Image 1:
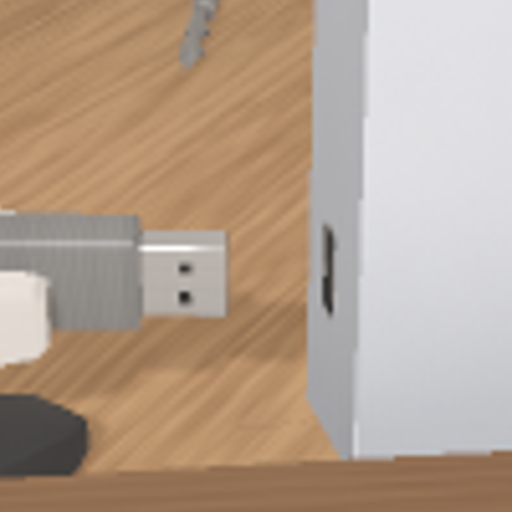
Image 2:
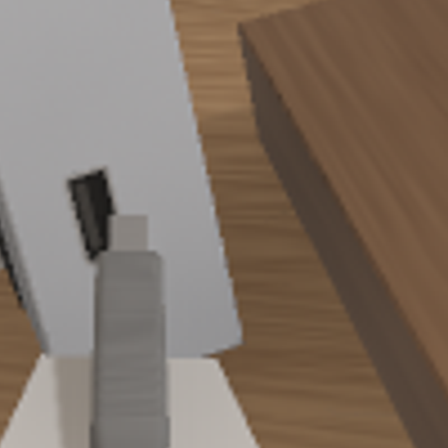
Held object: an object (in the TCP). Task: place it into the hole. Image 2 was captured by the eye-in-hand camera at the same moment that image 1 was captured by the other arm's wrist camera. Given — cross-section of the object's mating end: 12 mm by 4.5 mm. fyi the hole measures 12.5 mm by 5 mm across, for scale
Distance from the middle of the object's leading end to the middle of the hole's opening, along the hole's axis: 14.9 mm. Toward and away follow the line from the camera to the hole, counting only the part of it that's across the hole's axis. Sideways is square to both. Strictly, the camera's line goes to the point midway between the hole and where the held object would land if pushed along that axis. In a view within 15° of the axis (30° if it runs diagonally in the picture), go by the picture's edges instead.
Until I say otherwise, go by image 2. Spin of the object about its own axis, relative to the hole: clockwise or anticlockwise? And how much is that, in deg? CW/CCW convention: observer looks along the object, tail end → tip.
Clockwise, 13.9 degrees

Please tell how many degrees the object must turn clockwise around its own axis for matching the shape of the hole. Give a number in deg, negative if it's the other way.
-13.9

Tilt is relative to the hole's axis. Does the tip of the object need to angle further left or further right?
Further left

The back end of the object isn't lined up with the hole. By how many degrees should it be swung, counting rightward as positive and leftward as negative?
+13.8°

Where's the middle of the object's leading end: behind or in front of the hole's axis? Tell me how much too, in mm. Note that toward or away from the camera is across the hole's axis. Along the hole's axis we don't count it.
In front, 1.0 mm

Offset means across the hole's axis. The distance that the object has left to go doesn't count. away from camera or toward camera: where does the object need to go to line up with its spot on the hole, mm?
away from camera, 1.0 mm
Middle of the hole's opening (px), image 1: (328, 269)
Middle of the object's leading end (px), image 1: (227, 273)
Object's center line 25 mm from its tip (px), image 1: (47, 272)
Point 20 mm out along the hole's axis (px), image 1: (190, 282)
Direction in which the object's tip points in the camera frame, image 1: [1.00, 0.01, -0.02]
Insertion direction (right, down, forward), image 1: [0.97, -0.12, 0.19]
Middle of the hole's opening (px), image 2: (96, 216)
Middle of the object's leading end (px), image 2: (127, 257)
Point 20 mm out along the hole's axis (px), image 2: (134, 286)
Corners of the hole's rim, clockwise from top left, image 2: (67, 180), (104, 168), (125, 251), (89, 263)
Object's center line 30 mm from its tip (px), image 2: (127, 399)
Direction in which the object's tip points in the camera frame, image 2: [0.04, -0.54, 0.84]
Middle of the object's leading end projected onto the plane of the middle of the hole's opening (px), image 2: (99, 207)
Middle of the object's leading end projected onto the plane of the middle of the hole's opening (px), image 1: (330, 264)

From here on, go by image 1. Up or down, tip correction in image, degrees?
Up 6.0°

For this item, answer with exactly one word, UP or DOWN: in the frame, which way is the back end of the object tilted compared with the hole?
UP
